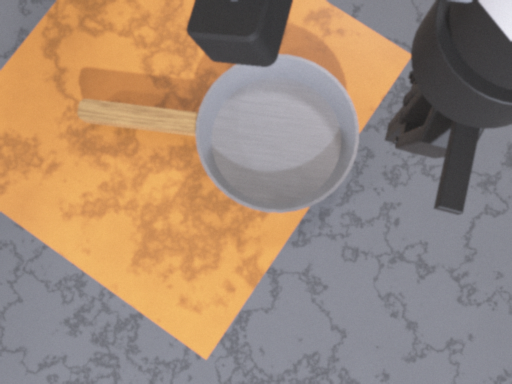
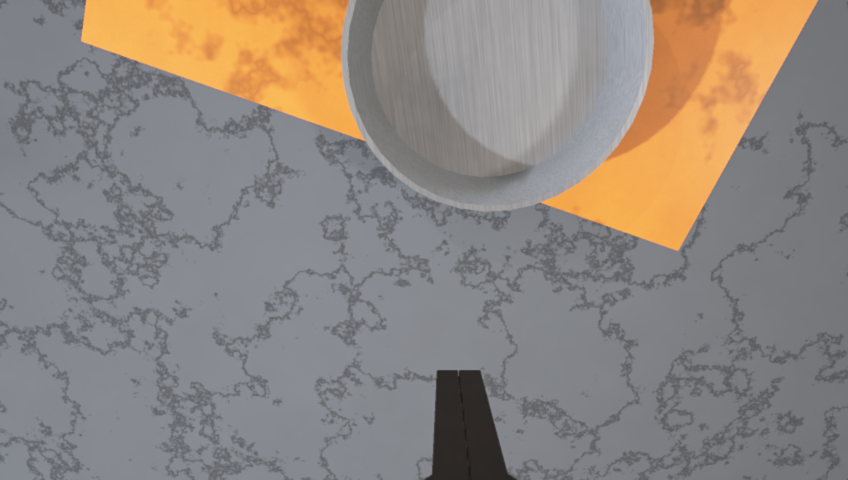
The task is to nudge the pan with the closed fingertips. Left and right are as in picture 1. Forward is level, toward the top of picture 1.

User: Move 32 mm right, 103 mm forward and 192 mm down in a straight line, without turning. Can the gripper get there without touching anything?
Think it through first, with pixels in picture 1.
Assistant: Path of the gripper's tip: (401, 135) to (377, 89)
Height above the table: 209 mm to 17 mm
Nothing is in the way.
Answer: Yes.
